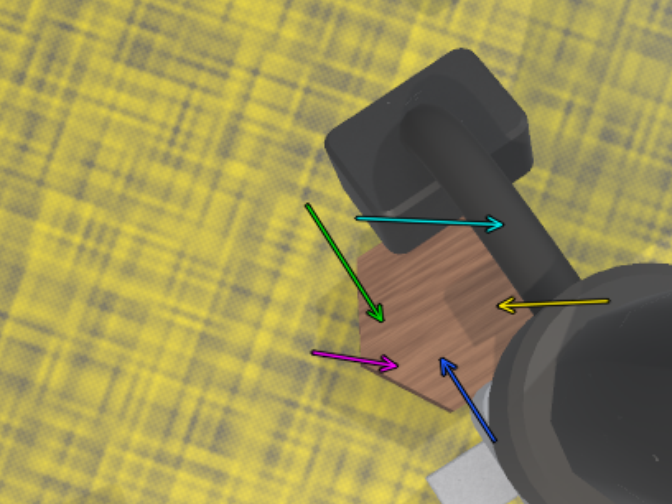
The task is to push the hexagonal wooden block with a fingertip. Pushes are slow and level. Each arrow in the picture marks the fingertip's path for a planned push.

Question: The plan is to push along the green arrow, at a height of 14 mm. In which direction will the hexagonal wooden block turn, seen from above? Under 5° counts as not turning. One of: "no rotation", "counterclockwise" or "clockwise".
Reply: counterclockwise

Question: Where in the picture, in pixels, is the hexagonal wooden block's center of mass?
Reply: [447, 309]

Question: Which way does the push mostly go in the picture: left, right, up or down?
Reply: down

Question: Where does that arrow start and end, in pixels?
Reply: From [307, 205] to [381, 320]
